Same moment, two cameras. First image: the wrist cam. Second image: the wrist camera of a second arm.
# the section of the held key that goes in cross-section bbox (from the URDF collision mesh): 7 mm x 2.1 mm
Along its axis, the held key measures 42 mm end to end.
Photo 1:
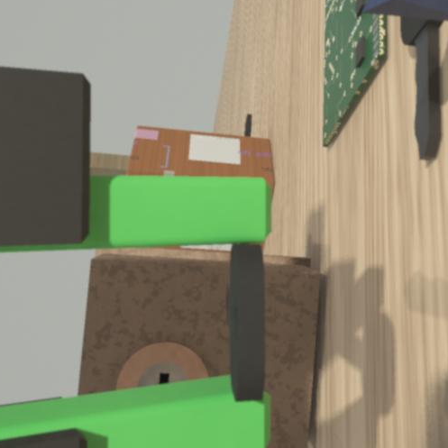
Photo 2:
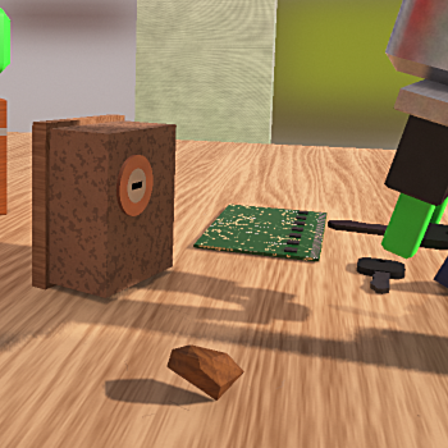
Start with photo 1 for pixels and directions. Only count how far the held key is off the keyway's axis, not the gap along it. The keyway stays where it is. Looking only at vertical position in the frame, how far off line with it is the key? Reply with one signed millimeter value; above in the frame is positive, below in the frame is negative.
+30 mm
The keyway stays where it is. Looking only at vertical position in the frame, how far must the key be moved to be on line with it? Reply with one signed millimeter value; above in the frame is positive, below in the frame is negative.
-30 mm
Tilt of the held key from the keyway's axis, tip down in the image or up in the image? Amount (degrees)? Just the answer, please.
3 deg down
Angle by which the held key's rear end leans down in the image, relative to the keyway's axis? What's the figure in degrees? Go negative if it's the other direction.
-3
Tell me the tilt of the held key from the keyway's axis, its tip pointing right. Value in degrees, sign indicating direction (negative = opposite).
1
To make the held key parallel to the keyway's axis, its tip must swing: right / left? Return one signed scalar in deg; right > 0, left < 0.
-1
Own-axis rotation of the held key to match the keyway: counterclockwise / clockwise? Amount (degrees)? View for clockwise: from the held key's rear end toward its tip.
5 deg clockwise
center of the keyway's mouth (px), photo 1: (163, 387)
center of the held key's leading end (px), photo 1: (231, 300)
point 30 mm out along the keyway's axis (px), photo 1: (159, 423)
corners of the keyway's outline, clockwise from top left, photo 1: (159, 372), (169, 373), (167, 402), (157, 402)
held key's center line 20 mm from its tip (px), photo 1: (239, 309)
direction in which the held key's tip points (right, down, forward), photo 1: [-0.21, 0.11, 0.97]
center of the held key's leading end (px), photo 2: (328, 223)
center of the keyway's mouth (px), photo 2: (136, 185)
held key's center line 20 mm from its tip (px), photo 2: (389, 230)
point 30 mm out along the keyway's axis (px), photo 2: (209, 195)
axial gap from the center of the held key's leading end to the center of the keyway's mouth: 62 mm
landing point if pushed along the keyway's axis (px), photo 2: (176, 200)
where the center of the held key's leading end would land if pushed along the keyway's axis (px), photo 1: (214, 271)
